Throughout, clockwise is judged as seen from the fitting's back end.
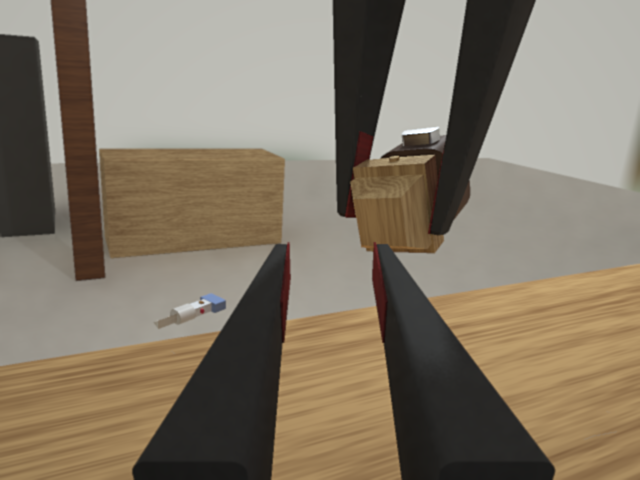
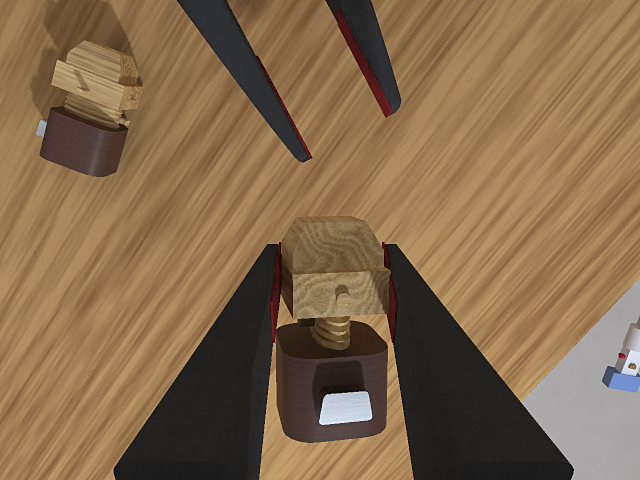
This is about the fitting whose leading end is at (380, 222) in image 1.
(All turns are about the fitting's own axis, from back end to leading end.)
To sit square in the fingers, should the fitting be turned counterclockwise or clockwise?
Counterclockwise
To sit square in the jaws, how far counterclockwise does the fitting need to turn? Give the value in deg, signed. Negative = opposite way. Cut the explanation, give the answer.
+11
